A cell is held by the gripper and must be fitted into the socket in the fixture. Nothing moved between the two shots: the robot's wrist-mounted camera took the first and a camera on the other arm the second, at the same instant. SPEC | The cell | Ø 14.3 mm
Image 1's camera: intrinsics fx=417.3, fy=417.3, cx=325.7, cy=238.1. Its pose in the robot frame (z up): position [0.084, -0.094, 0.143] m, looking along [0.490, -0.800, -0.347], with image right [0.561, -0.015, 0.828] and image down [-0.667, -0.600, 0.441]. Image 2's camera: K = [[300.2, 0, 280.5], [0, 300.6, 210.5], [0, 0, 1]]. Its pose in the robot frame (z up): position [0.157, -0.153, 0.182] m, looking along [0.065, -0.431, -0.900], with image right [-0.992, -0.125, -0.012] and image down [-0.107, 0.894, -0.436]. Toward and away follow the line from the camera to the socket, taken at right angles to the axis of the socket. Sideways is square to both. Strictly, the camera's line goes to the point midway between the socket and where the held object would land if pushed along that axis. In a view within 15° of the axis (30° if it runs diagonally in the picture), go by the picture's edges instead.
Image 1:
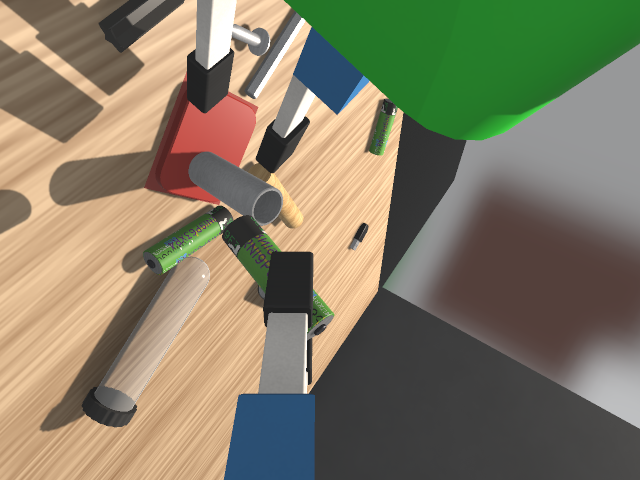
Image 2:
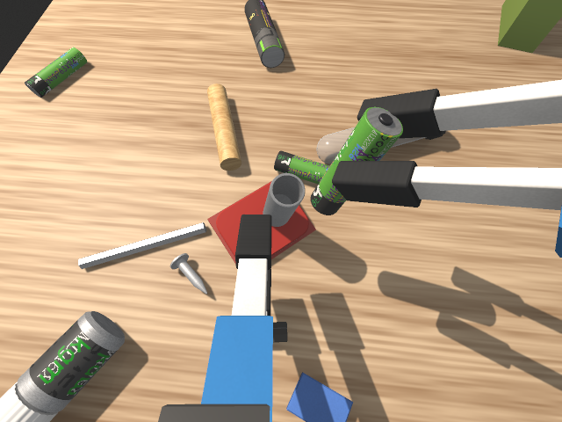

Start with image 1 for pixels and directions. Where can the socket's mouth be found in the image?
[268, 207]
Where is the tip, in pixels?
[237, 228]
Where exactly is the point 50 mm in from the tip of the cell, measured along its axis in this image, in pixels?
[319, 328]
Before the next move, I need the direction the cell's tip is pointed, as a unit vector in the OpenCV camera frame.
[-0.63, -0.70, 0.34]
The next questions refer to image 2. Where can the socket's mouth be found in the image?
[287, 189]
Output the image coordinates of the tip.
[324, 202]
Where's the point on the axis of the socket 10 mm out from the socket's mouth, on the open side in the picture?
[290, 182]
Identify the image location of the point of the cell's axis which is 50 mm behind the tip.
[384, 121]
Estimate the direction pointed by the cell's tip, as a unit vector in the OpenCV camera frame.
[-0.28, 0.52, 0.81]
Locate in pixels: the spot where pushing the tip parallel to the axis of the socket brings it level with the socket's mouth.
[322, 204]
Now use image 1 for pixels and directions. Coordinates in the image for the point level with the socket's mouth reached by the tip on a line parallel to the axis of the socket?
[231, 223]
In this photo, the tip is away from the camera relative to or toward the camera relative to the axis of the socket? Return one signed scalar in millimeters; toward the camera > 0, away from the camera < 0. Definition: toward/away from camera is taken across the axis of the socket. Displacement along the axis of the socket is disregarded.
11.9
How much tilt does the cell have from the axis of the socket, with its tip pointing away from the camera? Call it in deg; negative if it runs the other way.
-14
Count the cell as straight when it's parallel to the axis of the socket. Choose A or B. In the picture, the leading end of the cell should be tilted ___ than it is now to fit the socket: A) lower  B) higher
A
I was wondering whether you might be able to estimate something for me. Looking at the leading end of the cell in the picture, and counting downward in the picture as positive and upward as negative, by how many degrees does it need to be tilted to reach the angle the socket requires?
+15°
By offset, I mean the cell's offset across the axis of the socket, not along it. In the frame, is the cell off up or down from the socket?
down
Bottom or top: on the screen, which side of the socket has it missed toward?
bottom
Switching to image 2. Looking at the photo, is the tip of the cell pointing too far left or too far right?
It's pointing too far left.
